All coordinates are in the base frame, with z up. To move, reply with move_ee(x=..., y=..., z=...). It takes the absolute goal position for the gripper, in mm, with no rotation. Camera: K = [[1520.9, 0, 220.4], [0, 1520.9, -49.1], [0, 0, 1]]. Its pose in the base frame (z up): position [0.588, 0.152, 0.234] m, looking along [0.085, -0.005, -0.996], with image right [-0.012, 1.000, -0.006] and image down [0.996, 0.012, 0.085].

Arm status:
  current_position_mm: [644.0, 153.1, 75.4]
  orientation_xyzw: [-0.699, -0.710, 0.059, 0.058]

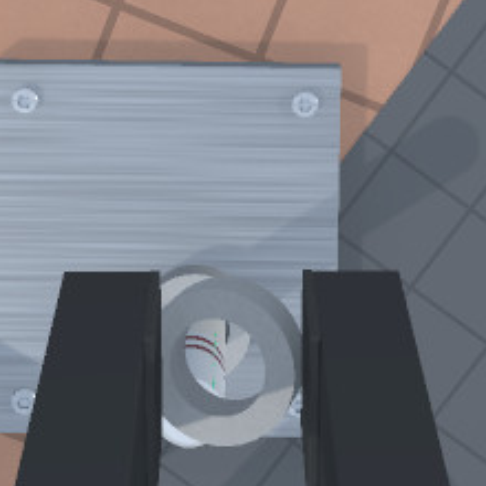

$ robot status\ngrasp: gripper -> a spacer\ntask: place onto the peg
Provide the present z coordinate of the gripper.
75.4
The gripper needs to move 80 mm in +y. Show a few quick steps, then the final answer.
Now at [644.0, 153.1, 75.4]
Move by [0.0, 80.0, 0.0]
x: 644.0 + 0.0 = 644.0
y: 153.1 + 80.0 = 233.1
z: 75.4 + 0.0 = 75.4
=> move_ee(x=644.0, y=233.1, z=75.4)
